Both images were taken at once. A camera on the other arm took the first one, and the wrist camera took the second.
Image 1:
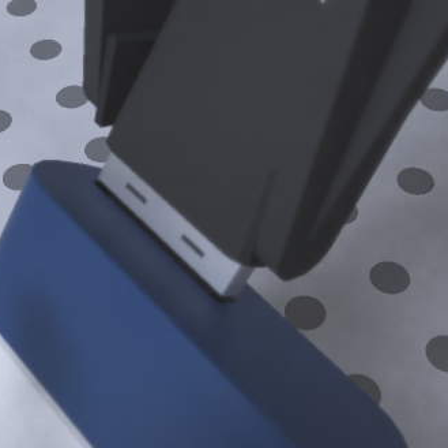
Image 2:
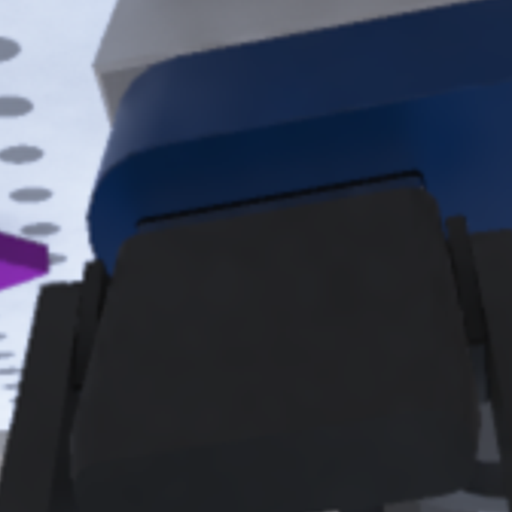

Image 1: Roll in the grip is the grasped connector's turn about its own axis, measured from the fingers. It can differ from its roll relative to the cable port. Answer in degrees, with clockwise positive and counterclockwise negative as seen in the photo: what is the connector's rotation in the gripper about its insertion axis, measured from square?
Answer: -3°
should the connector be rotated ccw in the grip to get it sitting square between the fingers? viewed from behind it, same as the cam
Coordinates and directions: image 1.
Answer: no
